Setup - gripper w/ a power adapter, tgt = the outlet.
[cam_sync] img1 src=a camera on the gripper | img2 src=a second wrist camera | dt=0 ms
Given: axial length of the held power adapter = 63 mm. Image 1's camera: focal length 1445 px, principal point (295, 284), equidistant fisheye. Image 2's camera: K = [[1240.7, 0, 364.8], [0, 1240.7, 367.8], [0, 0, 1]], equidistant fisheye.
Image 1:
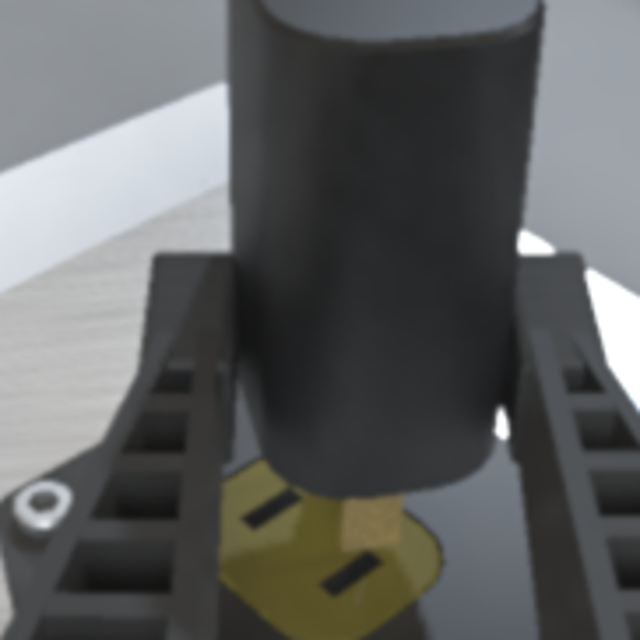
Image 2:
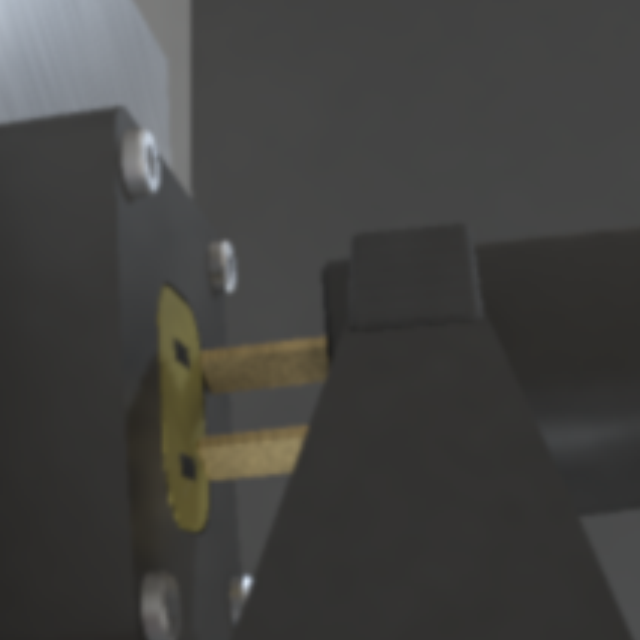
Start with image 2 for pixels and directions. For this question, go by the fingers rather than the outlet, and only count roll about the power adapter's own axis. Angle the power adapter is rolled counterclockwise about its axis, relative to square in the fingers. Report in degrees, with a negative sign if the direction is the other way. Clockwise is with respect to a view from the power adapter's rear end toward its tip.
+12

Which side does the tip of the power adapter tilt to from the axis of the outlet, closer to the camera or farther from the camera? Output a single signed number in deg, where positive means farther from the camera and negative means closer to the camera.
-2

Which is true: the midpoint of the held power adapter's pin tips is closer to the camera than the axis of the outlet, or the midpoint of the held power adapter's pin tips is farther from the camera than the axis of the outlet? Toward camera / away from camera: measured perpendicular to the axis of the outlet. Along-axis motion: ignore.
Farther

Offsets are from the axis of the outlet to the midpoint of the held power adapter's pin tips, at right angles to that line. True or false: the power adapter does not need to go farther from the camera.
True

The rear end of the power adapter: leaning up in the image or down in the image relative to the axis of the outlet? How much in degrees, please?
1° up

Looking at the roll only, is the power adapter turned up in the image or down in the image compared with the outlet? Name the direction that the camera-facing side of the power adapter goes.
Up

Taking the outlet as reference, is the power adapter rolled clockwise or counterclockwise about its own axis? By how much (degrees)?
30° clockwise

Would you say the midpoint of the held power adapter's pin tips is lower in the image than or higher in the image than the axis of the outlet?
Lower

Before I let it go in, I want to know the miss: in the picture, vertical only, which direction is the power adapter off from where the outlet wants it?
Down
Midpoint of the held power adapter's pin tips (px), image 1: (354, 504)
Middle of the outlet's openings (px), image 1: (310, 540)
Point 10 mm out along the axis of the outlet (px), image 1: (311, 475)
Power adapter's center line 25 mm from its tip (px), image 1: (363, 322)
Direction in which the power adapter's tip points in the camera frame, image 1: [-0.01, 0.82, 0.58]
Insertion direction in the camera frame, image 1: [0.00, 0.79, 0.61]
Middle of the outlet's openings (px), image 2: (185, 410)
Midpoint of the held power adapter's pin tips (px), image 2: (202, 415)
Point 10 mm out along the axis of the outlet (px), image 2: (274, 402)
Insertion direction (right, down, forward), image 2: [-0.99, 0.09, 0.07]
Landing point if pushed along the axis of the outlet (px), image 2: (198, 415)
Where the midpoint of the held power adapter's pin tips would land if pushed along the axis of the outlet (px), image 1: (354, 508)

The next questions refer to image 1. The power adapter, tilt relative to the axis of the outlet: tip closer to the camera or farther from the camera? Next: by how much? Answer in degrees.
3° closer
